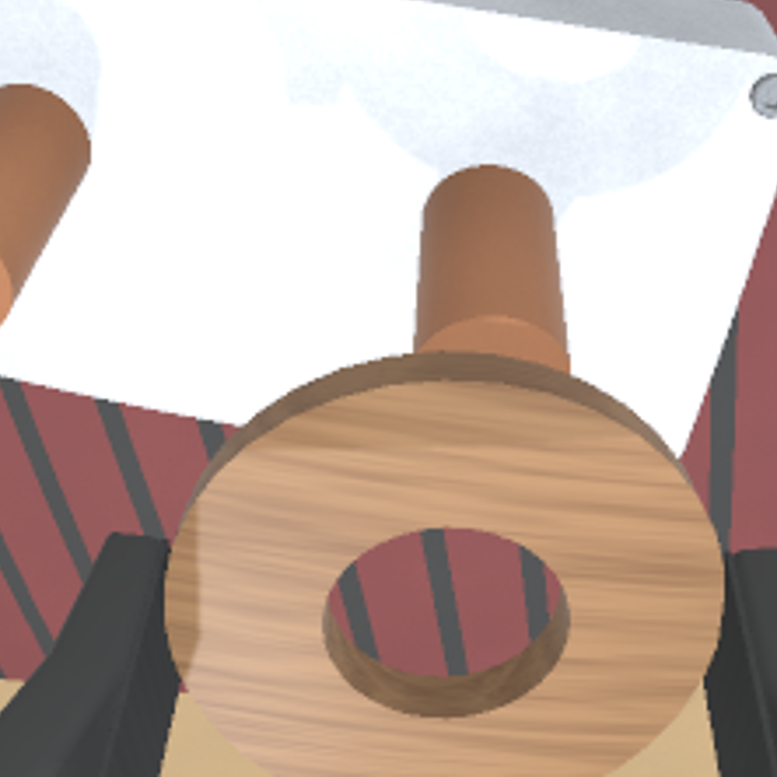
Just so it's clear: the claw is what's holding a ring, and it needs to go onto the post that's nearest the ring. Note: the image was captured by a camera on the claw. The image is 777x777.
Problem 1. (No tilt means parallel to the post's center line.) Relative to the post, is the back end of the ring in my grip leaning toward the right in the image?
Yes
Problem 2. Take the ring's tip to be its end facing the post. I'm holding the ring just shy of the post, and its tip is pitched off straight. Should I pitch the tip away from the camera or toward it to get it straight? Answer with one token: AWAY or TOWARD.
TOWARD
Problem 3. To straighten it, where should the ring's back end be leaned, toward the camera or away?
It should be leaned away from the camera.
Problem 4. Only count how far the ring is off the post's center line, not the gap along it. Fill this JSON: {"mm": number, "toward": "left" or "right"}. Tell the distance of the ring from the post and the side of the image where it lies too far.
{"mm": 5, "toward": "left"}
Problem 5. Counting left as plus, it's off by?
5 mm
